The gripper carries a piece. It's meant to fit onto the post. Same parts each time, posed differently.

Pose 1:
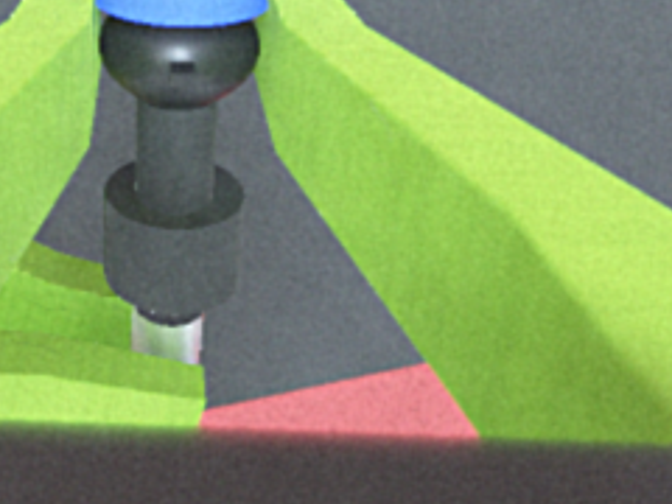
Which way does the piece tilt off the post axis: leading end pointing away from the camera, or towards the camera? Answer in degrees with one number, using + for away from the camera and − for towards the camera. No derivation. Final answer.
0

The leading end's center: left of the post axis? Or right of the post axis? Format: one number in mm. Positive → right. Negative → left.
0.0

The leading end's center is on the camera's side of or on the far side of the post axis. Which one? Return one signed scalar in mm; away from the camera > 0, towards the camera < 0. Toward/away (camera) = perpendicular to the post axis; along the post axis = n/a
0.0

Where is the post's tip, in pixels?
(168, 303)

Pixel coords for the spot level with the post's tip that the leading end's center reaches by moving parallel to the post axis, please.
(168, 303)

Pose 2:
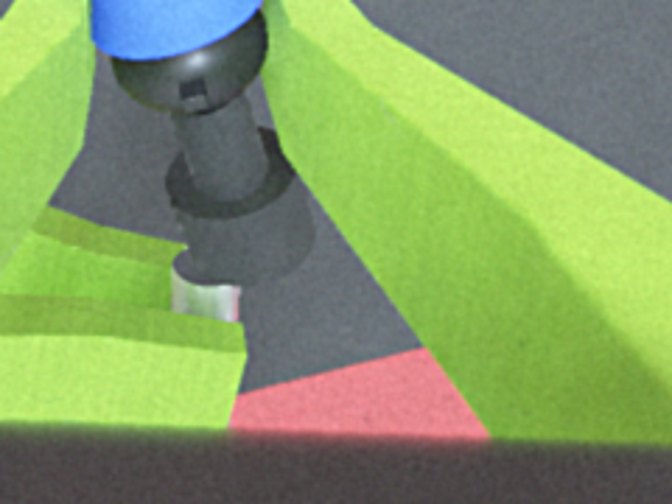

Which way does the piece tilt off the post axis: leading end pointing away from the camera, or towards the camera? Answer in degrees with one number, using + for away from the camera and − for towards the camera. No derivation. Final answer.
13

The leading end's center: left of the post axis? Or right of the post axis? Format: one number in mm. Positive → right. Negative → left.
7.8

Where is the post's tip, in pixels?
(206, 265)

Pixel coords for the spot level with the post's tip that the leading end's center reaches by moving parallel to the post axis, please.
(250, 267)

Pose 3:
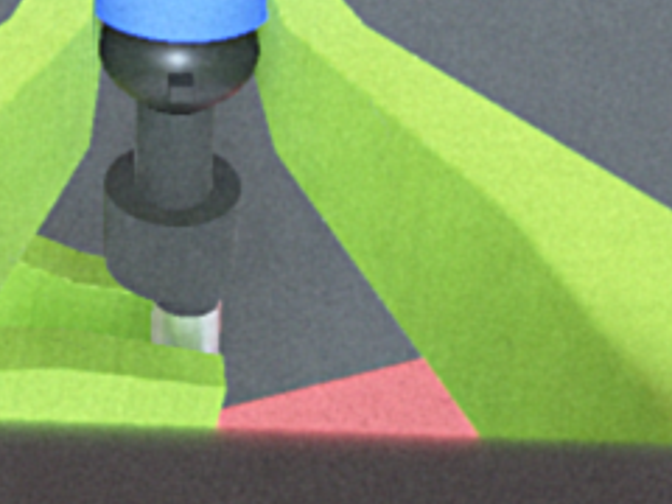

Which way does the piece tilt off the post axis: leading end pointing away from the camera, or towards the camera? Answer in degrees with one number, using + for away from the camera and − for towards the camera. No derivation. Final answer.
6

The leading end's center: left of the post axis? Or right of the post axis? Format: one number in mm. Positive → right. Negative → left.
-3.2

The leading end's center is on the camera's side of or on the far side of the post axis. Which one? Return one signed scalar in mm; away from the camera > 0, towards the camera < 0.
0.0

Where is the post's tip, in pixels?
(186, 295)

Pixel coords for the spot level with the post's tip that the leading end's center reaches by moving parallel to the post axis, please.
(168, 294)
